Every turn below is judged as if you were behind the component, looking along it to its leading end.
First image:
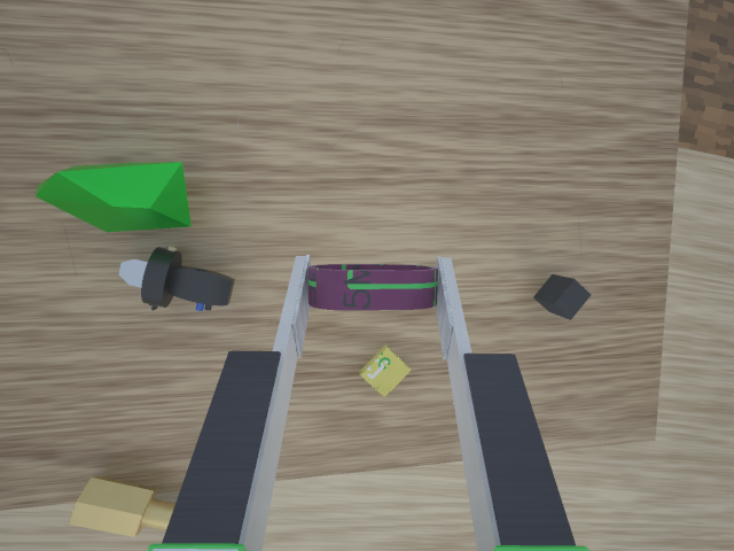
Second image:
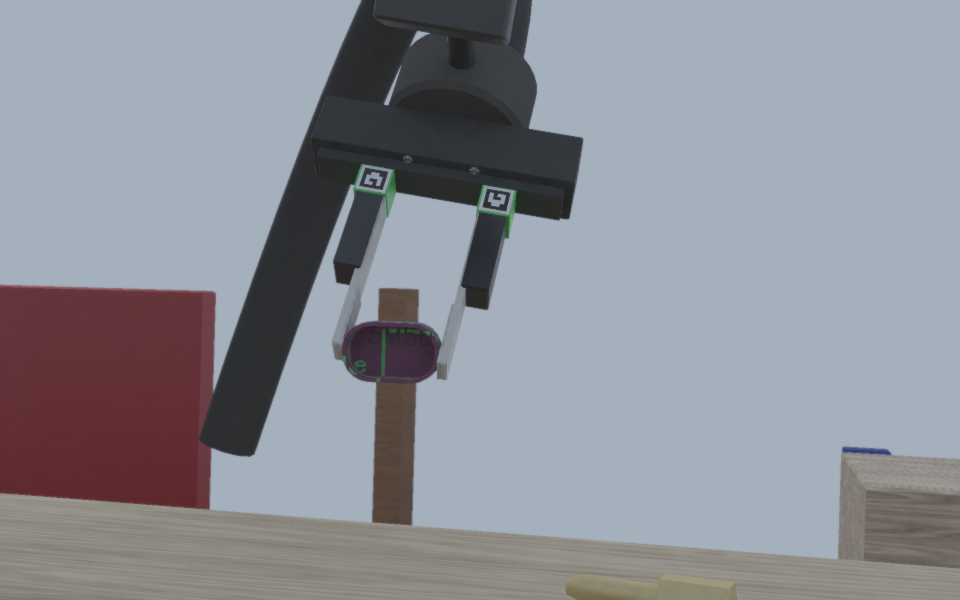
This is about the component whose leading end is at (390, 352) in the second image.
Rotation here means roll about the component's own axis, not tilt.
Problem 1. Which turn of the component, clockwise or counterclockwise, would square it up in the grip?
Counterclockwise
